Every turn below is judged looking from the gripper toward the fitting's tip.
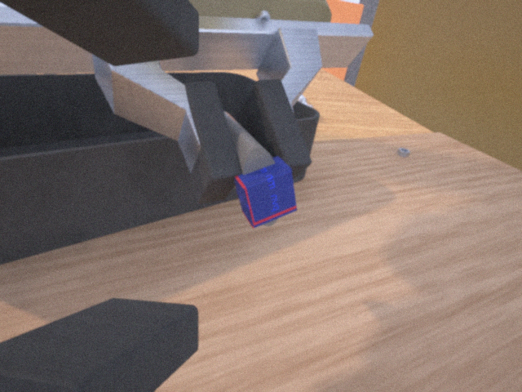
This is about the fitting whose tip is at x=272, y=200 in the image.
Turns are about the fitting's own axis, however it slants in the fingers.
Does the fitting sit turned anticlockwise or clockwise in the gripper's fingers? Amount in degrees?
15° clockwise
